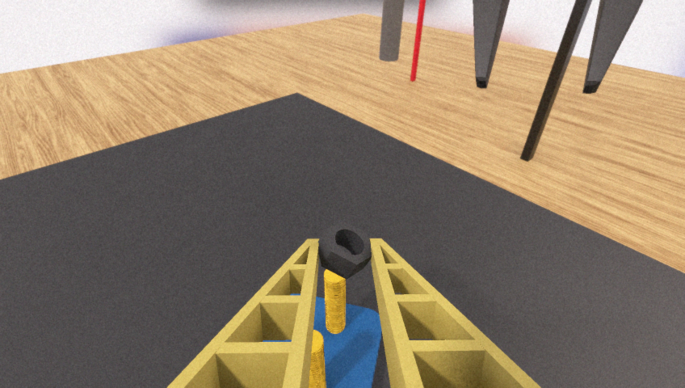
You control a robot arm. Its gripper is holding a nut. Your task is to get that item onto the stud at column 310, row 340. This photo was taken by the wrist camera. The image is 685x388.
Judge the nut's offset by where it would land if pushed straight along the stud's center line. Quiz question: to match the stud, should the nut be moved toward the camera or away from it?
Toward it
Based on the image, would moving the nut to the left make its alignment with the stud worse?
No
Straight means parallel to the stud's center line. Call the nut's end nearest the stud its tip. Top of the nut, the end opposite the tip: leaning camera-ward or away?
Camera-ward
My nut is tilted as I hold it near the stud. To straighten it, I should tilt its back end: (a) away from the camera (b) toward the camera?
a
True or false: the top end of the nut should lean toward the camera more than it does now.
False
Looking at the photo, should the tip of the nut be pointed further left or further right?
It should be pointed further right.
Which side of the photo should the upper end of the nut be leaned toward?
The left.
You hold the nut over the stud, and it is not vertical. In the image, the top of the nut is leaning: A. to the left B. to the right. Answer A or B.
B
